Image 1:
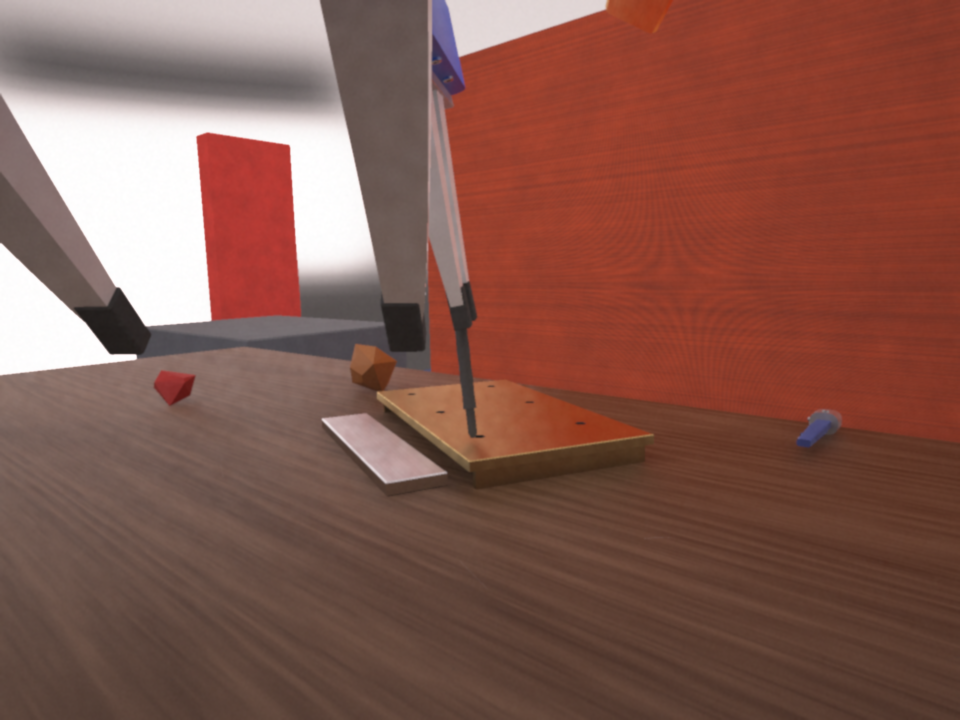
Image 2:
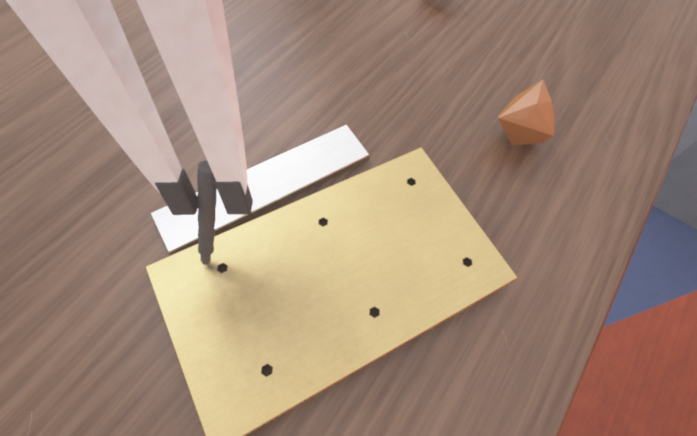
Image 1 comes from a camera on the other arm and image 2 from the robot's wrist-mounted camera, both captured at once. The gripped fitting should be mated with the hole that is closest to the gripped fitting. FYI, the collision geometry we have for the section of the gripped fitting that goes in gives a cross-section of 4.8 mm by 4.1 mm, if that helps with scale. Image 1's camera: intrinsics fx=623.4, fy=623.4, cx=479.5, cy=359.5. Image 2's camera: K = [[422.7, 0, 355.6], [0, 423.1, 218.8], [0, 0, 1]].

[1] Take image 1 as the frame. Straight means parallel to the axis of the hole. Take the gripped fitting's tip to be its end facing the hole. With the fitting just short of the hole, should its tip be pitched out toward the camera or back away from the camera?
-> Back away from the camera
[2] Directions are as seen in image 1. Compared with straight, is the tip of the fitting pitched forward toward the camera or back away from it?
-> The tip is pitched forward toward the camera.
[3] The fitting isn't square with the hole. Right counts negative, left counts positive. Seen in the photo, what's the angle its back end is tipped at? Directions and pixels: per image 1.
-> 5°
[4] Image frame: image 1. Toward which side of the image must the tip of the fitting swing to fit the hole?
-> Left
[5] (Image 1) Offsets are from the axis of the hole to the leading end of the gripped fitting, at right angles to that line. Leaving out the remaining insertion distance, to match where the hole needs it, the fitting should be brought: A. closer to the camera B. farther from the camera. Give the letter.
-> B
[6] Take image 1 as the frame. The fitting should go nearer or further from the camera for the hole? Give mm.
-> Further, 8 mm.
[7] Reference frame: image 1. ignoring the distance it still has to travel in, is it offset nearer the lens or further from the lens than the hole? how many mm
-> nearer the lens, 8 mm
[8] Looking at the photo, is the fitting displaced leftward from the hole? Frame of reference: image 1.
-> Yes
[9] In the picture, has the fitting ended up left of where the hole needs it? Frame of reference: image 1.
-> Yes
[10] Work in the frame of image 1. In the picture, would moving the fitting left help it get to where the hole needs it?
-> No
